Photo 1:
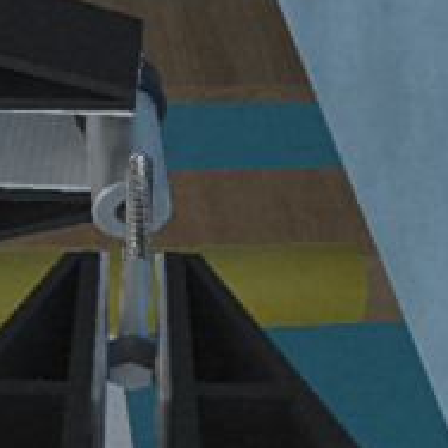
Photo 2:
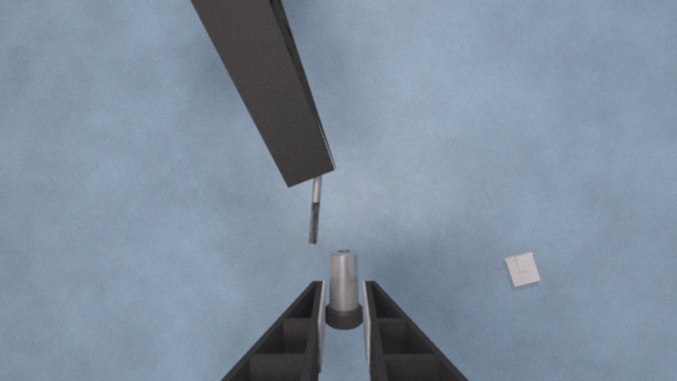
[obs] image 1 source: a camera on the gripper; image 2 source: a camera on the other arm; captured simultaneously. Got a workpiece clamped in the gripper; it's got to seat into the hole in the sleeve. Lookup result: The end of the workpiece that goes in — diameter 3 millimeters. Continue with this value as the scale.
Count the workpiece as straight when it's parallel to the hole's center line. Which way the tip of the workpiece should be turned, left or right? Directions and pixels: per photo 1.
It should be turned to the left.

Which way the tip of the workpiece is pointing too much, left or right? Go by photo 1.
It points too much to the right.

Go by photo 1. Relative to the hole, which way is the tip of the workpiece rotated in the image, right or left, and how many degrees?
Right, 8 degrees

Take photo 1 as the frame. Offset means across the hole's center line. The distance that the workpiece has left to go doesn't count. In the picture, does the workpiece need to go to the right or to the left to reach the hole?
It needs to go to the left.

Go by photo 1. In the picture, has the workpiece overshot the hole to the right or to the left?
It has overshot to the right.

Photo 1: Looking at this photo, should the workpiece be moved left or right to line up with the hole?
It should be moved left.

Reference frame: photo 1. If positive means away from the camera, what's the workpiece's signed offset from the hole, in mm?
-10.3 mm

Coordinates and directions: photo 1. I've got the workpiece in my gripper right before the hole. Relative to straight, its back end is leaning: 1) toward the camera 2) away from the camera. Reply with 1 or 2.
2

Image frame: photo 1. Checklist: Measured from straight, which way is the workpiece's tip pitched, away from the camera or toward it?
The tip is pitched 5° toward the camera.

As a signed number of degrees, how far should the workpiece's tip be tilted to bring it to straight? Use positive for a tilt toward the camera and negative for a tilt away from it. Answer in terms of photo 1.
-5°
